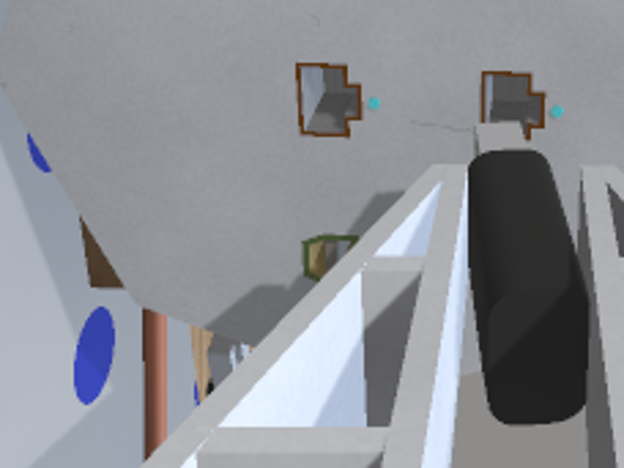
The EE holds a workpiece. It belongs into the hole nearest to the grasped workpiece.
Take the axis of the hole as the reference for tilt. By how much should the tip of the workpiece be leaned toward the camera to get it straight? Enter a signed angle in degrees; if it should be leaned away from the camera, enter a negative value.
3°

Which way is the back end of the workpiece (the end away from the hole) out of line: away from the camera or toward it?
Toward it

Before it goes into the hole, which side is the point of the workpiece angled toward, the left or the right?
It's angled toward the left.

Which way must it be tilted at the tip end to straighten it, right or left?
right

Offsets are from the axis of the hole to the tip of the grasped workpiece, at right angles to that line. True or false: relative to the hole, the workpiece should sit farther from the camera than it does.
True
